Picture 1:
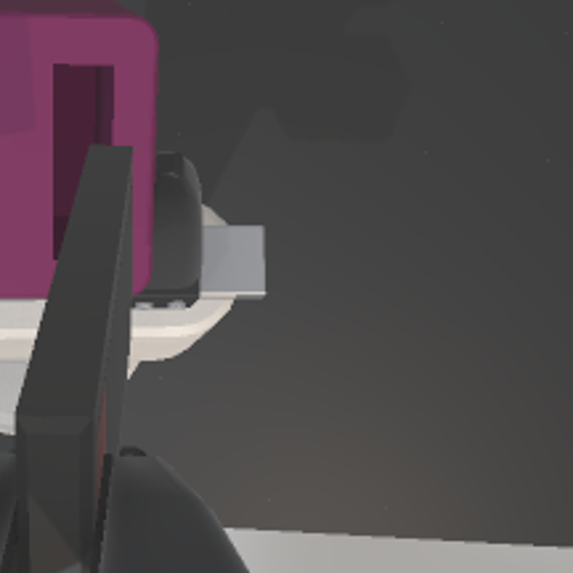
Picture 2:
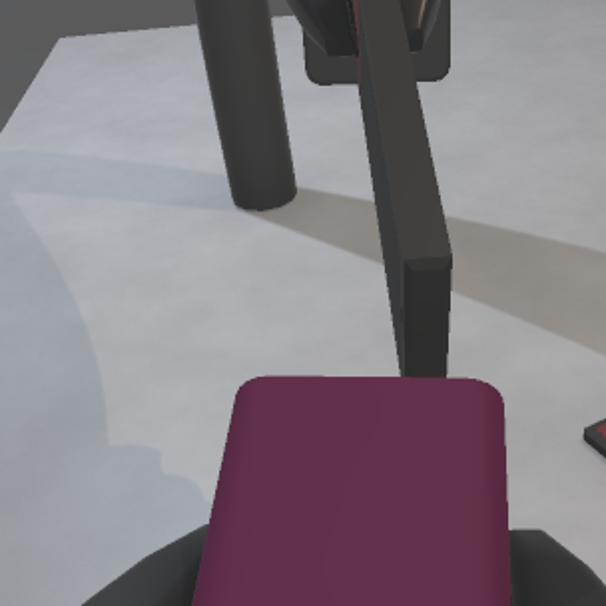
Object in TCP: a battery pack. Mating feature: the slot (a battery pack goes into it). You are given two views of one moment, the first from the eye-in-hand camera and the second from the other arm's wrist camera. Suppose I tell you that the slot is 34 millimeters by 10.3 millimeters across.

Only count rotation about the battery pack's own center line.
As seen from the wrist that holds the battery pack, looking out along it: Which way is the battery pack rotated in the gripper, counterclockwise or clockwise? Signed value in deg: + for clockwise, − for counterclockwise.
0
